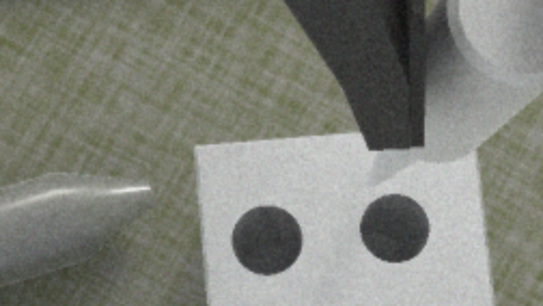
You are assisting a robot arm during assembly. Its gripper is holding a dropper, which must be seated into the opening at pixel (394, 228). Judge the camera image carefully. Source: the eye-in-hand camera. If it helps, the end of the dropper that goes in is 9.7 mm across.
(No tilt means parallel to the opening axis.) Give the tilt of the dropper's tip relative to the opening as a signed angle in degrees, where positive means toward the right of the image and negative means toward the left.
-6°
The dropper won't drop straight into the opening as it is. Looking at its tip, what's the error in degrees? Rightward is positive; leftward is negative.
-6°
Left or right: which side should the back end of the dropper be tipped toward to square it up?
Left
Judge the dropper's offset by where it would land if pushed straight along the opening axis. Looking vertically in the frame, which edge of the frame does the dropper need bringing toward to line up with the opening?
The bottom edge
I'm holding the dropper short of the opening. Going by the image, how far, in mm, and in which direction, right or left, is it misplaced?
5.0 mm, left
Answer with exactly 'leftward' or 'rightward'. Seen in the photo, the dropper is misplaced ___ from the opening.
leftward
